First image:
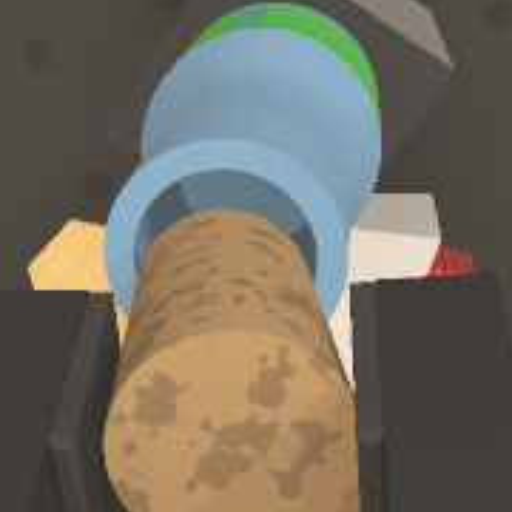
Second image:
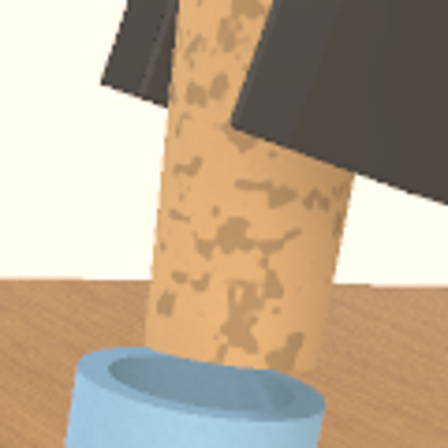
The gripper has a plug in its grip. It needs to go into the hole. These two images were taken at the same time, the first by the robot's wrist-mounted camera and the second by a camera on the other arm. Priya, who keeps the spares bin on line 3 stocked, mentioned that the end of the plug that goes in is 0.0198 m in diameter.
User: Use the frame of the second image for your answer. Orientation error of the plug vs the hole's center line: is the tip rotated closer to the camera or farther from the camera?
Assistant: closer

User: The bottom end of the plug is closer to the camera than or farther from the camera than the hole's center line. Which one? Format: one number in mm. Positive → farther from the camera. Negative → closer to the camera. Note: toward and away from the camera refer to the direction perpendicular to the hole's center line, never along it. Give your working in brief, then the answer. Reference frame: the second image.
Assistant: The second image: tip at [229, 355], hole at [201, 382]
The first image: tip at [223, 290], hole at [225, 257]
Let g be the gap along the axis, d the offset away from the second image's camera, and s the offset to the right in the second image
s ≈ 2.5 mm
In the second image it looks 3.3 mm out along the axis: 0.97 g + 0.24 d = 3.3
In the first image it looks 1.0 mm across the axis (right is positive): 0.99 d - 0.11 s = 1.0
Solving: g = 3.1 mm, d = 1.3 mm
Answer: 1.3

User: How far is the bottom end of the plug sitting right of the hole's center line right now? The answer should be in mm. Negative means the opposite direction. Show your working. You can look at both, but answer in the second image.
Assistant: Tip at [229, 355], hole at [201, 382]
Gap along the axis ≈ 3.1 mm
Pushed straight in, it lands at [224, 383]
Its miss has a component of 23.2 px right
Scale that way ≈ 9.35 px/mm
Offset = 23.2 / 9.35 = 2.5 mm
Answer: 2.5
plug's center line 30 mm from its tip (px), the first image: [231, 405]
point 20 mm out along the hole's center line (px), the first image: [204, 319]
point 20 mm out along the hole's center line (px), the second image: [235, 194]
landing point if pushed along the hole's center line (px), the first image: [226, 281]
